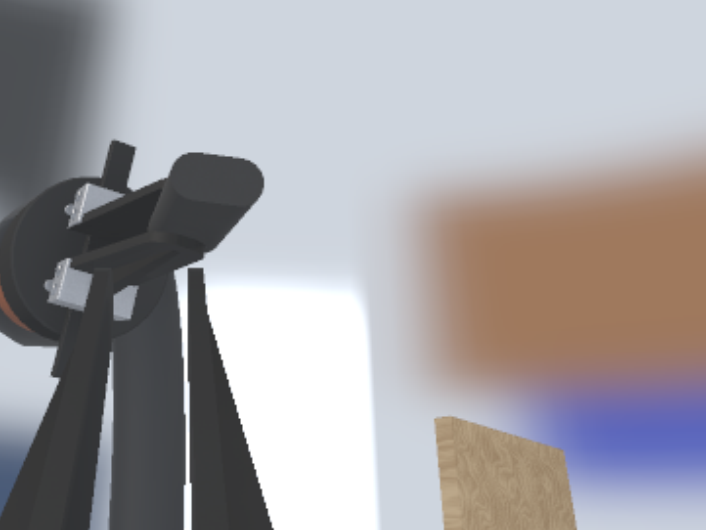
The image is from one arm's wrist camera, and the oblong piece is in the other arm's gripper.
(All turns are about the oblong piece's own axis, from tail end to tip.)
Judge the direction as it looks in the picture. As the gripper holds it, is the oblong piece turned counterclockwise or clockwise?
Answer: counterclockwise
